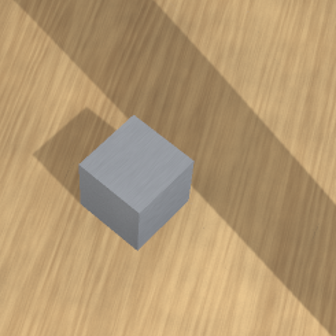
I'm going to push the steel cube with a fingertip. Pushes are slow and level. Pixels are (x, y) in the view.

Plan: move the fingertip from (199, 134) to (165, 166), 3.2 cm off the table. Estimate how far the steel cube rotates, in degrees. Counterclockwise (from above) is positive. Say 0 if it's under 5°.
-24
